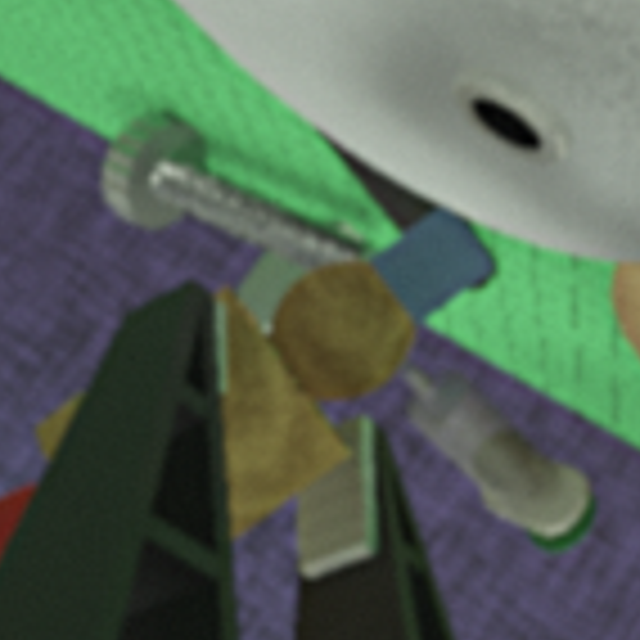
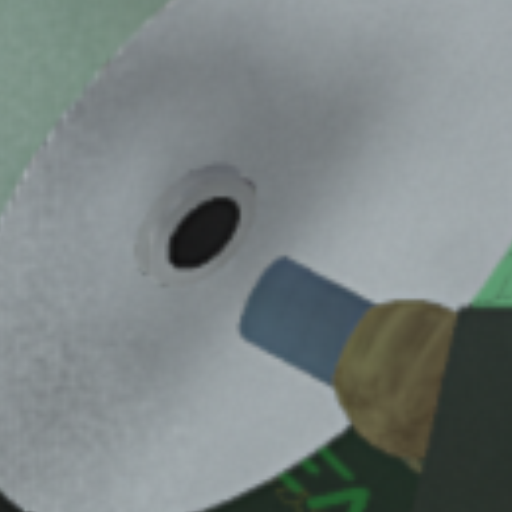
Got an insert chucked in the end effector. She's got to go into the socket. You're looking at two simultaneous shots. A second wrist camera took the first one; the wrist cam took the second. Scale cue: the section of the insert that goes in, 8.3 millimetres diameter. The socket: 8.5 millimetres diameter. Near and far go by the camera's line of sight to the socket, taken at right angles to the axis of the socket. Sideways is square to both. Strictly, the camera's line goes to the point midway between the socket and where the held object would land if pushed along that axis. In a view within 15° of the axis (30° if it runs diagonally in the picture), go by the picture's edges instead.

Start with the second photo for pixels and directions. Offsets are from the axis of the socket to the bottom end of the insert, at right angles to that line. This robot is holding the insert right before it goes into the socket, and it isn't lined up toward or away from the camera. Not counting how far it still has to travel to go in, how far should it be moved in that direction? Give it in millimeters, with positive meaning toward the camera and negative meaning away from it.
-3.5 mm

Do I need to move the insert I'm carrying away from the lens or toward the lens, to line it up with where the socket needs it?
I need to move it away from the lens.

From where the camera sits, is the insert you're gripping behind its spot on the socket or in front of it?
In front

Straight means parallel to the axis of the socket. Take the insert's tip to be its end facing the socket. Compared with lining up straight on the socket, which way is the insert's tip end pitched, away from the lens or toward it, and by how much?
Toward the lens, 15°

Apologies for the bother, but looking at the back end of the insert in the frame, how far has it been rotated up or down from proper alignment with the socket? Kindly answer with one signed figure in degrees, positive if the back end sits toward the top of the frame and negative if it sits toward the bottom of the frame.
+16°
